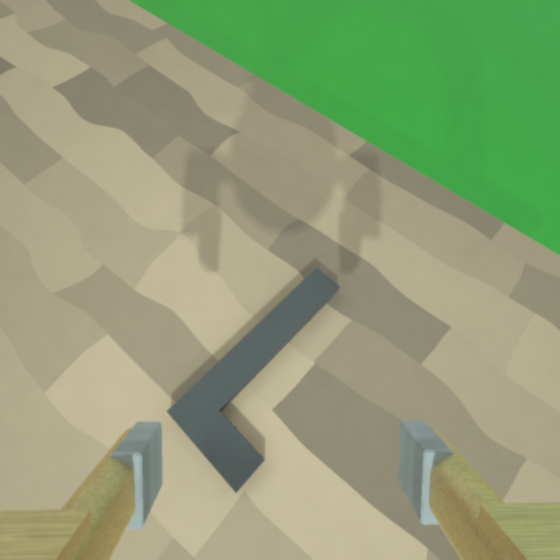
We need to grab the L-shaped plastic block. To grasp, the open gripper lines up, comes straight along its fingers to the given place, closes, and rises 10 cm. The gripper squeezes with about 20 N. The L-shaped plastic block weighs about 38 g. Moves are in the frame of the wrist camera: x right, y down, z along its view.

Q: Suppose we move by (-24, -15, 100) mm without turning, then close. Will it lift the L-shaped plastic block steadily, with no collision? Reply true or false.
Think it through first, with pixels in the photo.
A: Open fingertips: (179, 351) and (308, 351)
Their height above the table: 21 mm
Way in: clear.
Between the pads: nothing. They close 6 mm short of it.
Answer: false

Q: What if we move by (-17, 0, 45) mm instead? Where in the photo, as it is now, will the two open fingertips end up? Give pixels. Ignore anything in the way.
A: (159, 405) and (332, 405)

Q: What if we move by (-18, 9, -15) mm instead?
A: (84, 510) and (355, 506)
